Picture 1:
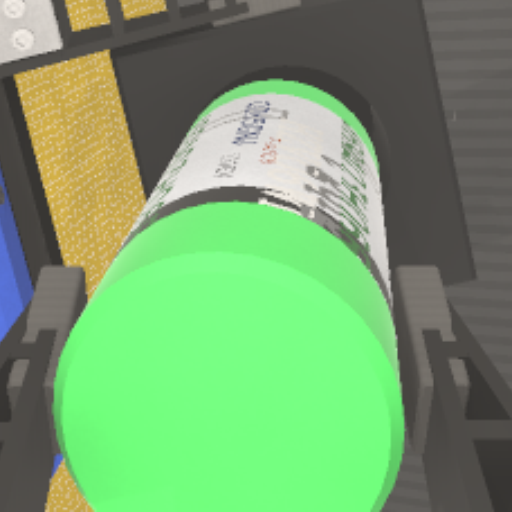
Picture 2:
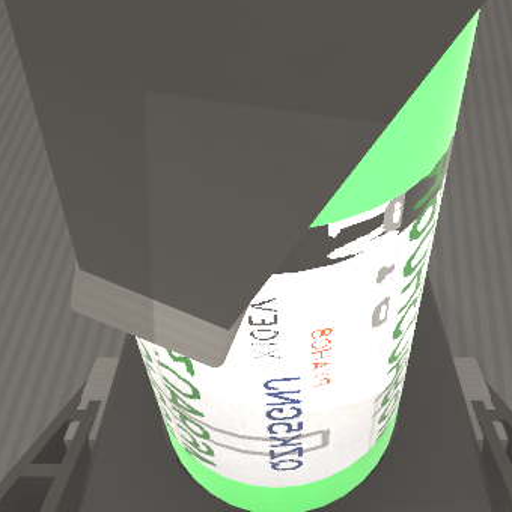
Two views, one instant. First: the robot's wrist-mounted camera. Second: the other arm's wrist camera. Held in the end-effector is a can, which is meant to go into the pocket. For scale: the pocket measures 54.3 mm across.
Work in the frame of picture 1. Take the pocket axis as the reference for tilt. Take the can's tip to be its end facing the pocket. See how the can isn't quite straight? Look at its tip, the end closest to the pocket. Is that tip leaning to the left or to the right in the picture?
Right

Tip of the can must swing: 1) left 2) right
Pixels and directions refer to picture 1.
1

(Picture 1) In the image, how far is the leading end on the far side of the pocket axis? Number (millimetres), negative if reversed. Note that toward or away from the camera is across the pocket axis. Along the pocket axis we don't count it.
0.5

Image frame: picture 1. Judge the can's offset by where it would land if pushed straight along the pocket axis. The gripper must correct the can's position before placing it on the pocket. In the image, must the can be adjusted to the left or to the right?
To the right

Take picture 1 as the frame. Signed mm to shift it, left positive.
-2.5 mm
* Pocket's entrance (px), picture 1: (287, 167)
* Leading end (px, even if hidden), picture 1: (278, 174)
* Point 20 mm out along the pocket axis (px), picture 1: (292, 197)
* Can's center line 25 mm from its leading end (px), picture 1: (270, 214)
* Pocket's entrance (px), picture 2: (280, 387)
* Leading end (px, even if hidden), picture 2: (281, 389)
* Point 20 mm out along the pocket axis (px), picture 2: (279, 329)
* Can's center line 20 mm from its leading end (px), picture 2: (278, 339)
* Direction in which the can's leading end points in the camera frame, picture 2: [0.02, 0.77, 0.63]
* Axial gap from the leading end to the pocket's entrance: 3.0 mm
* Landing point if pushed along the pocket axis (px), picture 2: (281, 397)
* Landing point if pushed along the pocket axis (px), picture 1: (278, 170)

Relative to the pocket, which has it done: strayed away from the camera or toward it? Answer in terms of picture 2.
toward

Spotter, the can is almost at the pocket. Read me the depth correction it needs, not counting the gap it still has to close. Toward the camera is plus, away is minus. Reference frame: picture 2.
-2.6 mm
